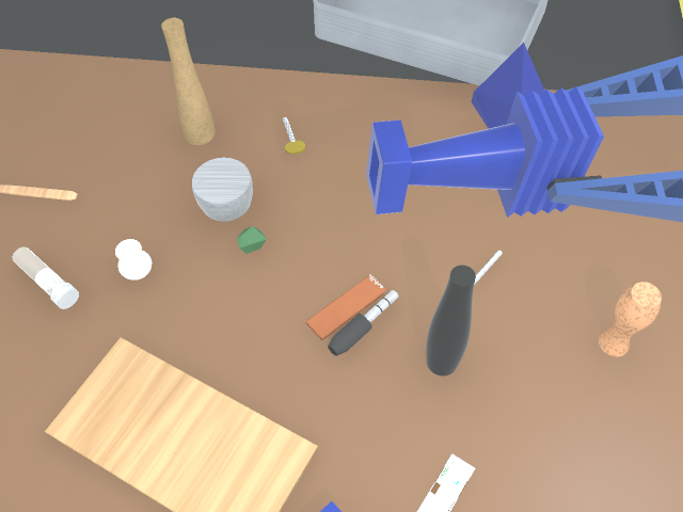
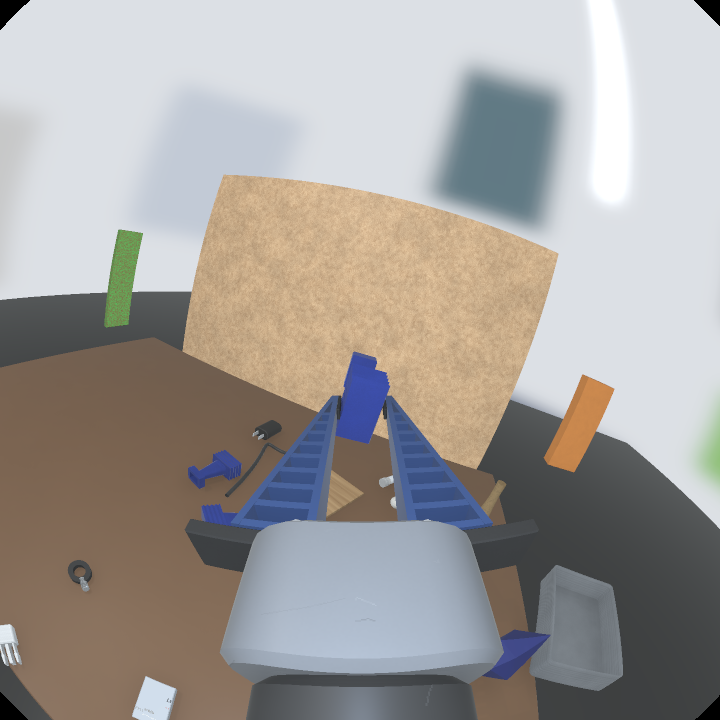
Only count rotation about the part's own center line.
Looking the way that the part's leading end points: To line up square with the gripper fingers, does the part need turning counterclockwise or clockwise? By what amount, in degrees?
Counterclockwise, 17°
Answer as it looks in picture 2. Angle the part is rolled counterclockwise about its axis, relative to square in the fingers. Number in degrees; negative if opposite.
-17
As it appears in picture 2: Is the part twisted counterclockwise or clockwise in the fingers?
Clockwise
